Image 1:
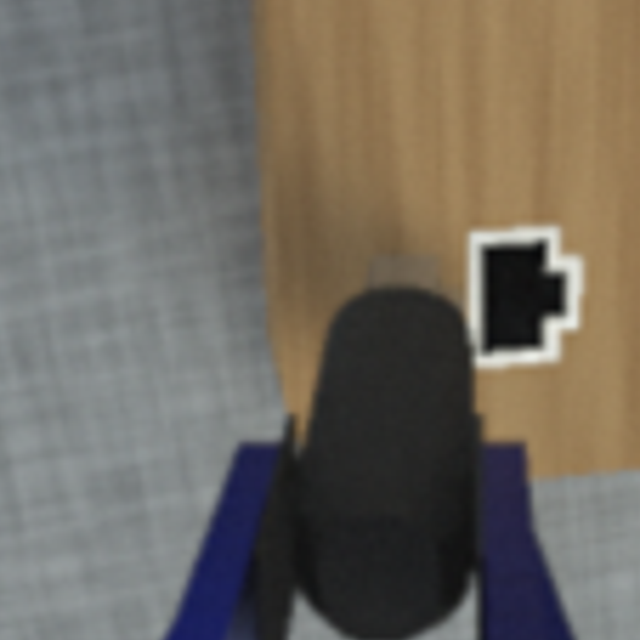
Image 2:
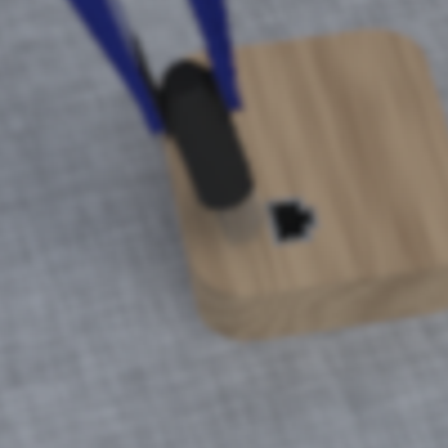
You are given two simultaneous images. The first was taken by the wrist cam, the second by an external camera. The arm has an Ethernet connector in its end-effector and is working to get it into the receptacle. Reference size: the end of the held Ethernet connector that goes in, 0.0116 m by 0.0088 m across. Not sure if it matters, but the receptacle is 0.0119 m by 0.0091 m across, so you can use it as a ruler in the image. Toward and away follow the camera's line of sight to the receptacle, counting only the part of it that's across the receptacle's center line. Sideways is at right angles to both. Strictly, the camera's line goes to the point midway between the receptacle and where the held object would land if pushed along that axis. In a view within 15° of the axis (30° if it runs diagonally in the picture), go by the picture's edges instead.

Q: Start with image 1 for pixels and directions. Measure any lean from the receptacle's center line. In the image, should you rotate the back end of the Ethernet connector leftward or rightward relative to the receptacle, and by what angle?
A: Rightward, 11.1°

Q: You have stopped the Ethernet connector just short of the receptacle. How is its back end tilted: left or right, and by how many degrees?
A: Left, 11.1°

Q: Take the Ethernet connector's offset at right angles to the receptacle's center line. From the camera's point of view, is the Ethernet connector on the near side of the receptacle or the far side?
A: The near side.

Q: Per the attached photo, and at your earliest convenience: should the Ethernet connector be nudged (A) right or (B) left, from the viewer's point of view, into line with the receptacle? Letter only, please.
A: A

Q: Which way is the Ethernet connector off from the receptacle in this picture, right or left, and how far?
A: Left, 9.6 mm

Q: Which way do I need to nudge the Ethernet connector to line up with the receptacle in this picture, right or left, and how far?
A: Right, 9.6 mm
